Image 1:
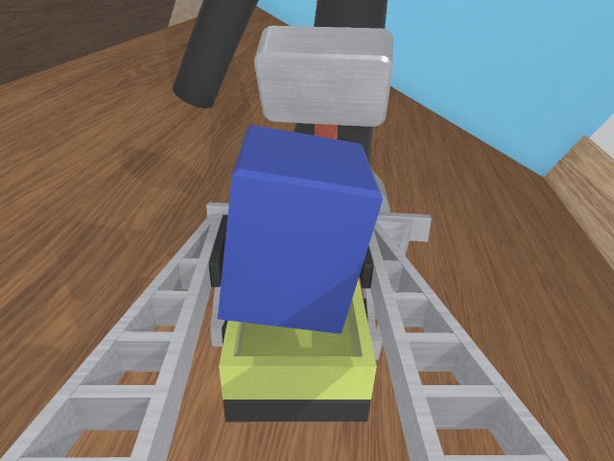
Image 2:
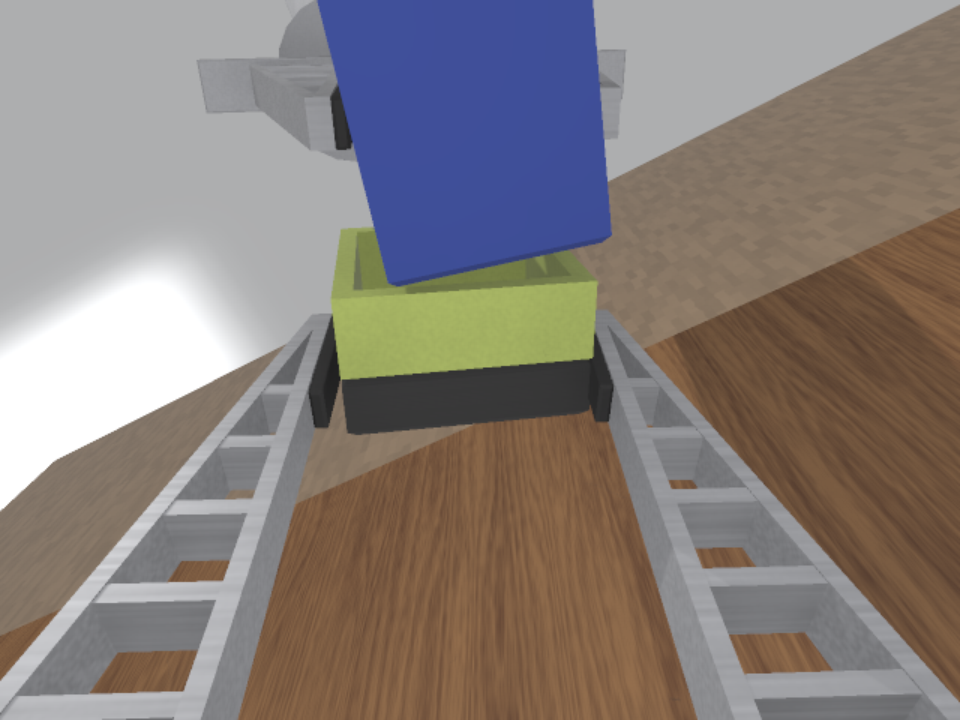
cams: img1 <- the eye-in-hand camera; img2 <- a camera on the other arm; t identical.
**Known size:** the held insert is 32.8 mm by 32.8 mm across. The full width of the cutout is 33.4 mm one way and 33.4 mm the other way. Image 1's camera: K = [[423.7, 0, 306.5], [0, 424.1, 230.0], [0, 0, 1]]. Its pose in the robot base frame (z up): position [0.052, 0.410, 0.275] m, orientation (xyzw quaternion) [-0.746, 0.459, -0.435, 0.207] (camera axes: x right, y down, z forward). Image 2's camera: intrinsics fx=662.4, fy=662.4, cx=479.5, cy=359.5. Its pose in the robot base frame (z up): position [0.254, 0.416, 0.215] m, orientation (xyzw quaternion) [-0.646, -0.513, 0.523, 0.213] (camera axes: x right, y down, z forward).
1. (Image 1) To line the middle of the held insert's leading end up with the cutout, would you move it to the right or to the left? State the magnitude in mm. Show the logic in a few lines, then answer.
Leading end at (281, 290), cutout at (297, 311)
Gap along the axis ≈ 3.8 mm
Pushed straight in, it lands at (281, 300)
Its miss has a component of 16.5 px to the left
Scale that way ≈ 3.38 px/mm
Offset = 16.5 / 3.38 = 4.9 mm
Answer: Right, 4.9 mm
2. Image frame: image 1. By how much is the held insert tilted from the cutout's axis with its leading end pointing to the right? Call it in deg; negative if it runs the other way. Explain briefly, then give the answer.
Leading end at (281, 290)
30 mm back along its center line: (298, 201)
If it were straight, that would be at (281, 200)
The difference has a component of 17.7 px to the right
At about 3.84 px/mm, that's 17.7 / 3.84 = 4.6 mm
Its back end leans asin(4.6 / 30) = 9° that way, so its leading end points to the left
Answer: -9
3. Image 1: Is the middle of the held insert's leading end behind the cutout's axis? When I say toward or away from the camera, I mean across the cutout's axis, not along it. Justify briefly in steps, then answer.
Image 1: leading end at (281, 290), cutout at (297, 311)
Image 2: leading end at (484, 235), cutout at (452, 251)
Let g be the gap along the axis, d the offset away from image 1's camera, and s the offset to the right in image 1
s ≈ -4.9 mm
In image 1 it looks 6.2 mm out along the axis: 0.74 g + 0.67 d + 0.02 s = 6.2
In image 2 it looks 2.4 mm out along the axis: 0.96 g - 0.29 d - 0.03 s = 2.4
Solving: g = 3.9 mm, d = 5.1 mm
Answer: Yes
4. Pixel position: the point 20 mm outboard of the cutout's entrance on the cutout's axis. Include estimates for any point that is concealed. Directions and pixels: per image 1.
(299, 255)
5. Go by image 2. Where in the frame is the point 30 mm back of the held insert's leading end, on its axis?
(450, 37)
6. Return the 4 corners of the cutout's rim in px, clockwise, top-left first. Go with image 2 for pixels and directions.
(356, 232), (526, 222), (571, 275), (353, 290)
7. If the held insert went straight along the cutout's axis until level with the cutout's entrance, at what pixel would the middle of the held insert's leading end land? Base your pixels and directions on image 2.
(484, 258)
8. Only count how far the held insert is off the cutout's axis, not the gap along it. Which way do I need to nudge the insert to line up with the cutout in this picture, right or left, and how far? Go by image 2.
Left, 5.5 mm
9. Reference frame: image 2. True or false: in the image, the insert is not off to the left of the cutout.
True
